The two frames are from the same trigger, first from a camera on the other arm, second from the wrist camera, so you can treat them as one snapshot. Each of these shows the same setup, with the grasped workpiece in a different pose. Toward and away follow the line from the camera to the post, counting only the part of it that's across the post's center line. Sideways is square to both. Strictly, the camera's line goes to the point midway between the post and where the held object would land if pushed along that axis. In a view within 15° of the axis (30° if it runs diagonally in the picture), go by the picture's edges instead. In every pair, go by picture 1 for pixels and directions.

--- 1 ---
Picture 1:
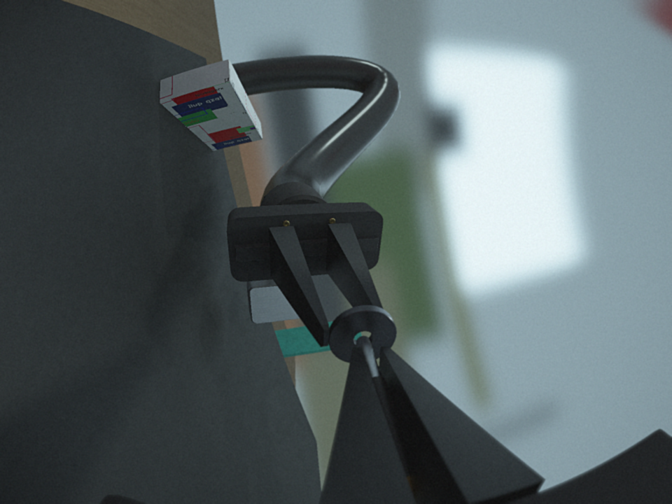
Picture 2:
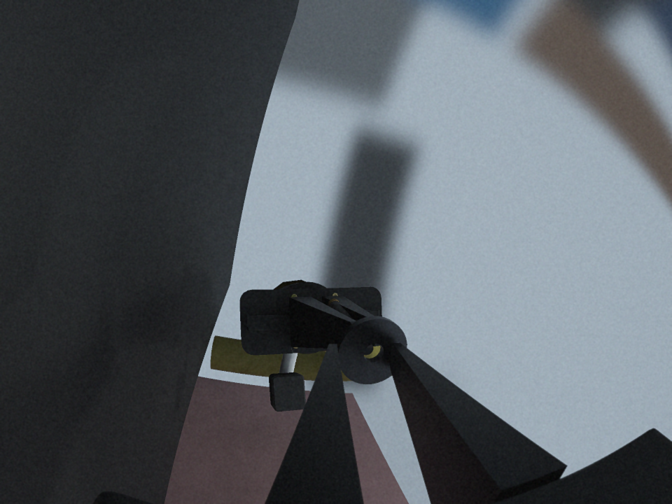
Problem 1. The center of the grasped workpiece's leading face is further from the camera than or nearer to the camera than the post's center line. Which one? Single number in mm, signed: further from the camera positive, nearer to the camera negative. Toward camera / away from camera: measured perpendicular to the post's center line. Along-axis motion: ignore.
+1.2
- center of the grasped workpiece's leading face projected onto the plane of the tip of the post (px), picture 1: (364, 342)

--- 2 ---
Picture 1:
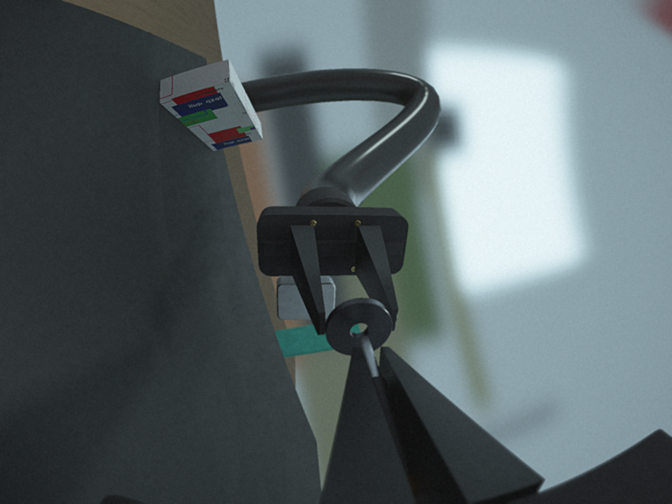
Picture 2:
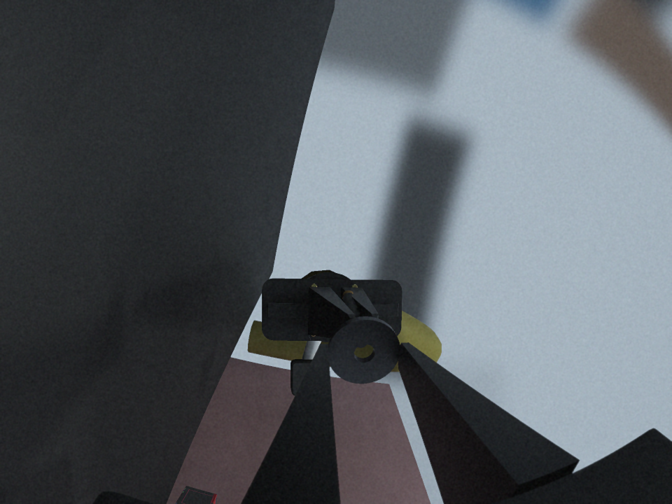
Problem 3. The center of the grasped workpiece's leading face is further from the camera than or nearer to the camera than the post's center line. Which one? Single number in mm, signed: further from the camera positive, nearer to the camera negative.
0.0
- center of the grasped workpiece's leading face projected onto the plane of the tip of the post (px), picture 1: (362, 340)

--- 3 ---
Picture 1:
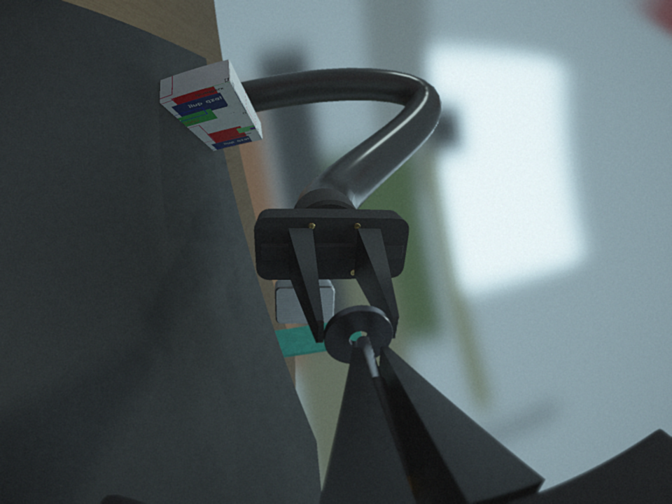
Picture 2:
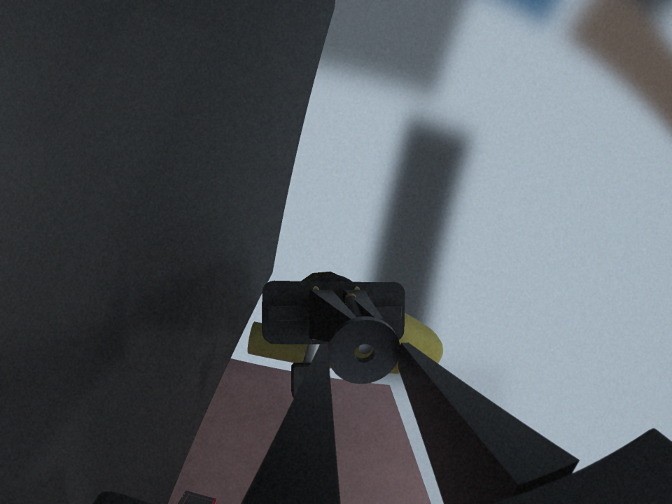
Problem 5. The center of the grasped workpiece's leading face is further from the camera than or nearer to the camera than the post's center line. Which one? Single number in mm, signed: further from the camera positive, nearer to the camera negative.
0.0
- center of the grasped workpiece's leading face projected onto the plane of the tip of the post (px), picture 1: (360, 341)

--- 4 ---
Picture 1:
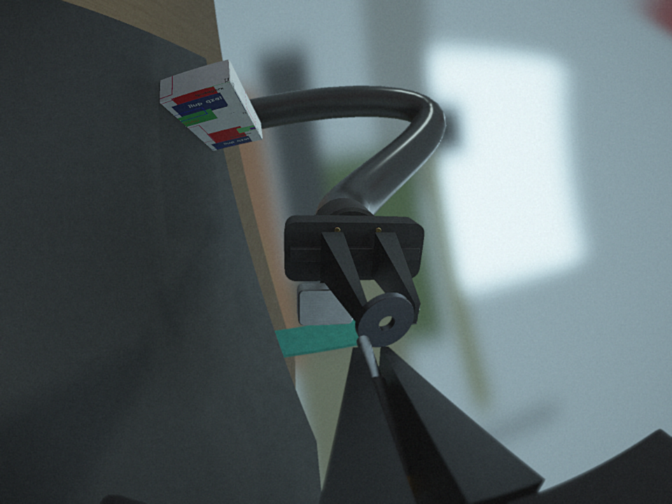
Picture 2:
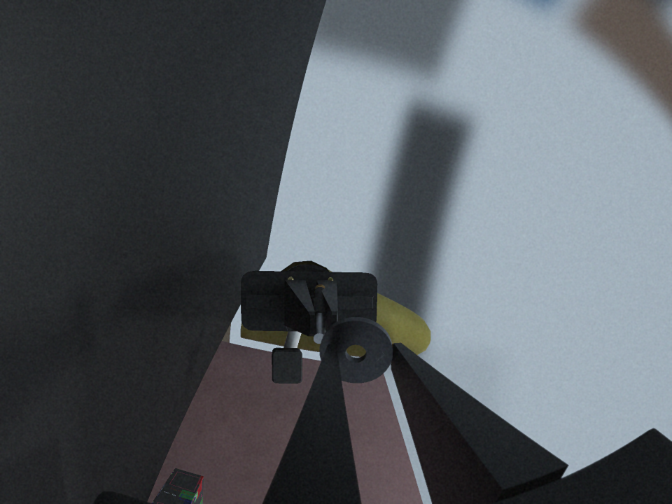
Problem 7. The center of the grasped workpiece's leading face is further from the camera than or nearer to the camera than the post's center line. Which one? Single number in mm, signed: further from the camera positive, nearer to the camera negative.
+10.1
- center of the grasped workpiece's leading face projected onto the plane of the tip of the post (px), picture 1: (396, 344)
